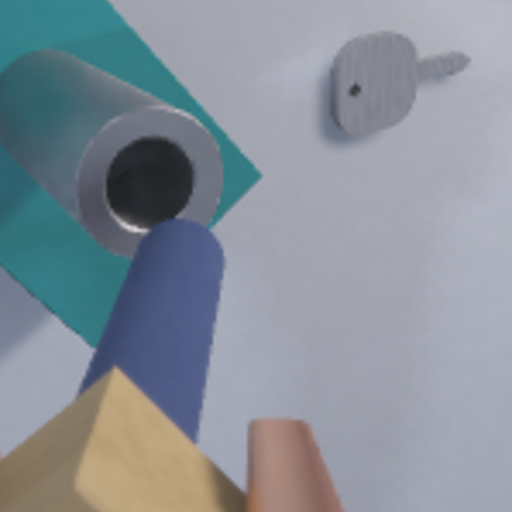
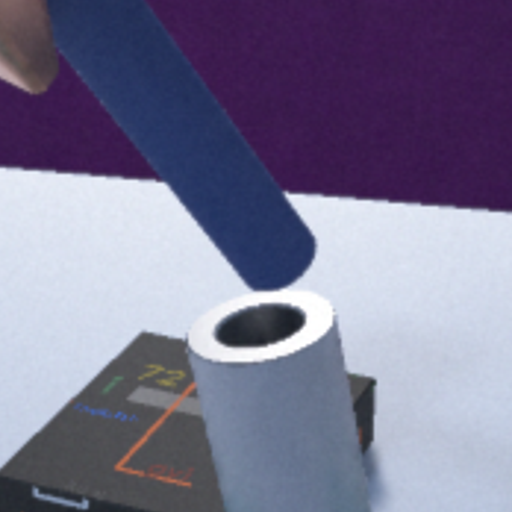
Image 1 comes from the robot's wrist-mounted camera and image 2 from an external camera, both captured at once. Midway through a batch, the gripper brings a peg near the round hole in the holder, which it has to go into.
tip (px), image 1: (180, 261)
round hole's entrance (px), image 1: (151, 184)
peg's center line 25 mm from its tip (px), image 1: (161, 328)
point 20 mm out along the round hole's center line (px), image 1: (203, 222)
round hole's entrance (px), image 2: (260, 325)
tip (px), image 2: (279, 259)
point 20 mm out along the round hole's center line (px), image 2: (235, 207)
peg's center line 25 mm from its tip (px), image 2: (194, 147)
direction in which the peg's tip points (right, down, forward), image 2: [0.45, 0.54, 0.71]
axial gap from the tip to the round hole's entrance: 13 mm
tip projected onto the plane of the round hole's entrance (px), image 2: (294, 336)
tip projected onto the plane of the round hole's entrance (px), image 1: (148, 234)

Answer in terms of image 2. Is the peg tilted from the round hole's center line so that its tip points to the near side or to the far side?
far side

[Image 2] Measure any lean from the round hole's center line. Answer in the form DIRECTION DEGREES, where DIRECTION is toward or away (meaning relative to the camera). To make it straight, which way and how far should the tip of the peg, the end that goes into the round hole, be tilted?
toward 18

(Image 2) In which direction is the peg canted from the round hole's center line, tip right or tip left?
right

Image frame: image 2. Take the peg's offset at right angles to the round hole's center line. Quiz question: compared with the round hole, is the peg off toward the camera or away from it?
Toward it

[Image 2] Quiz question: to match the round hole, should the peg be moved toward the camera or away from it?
Away from it
